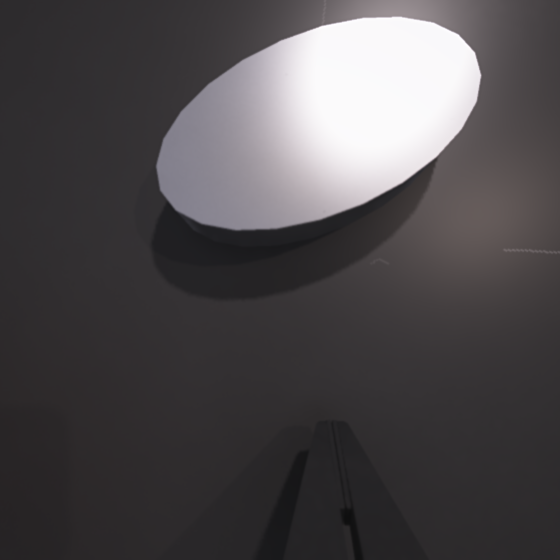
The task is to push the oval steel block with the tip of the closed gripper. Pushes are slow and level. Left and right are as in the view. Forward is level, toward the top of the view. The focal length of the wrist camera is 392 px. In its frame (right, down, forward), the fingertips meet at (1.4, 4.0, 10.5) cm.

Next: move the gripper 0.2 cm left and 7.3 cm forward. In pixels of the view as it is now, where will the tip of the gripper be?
(318, 168)

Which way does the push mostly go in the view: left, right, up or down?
up

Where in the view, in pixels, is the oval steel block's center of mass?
(317, 138)

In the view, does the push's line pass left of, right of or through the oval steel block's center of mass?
Through it

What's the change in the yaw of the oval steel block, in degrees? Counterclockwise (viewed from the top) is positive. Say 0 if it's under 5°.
0
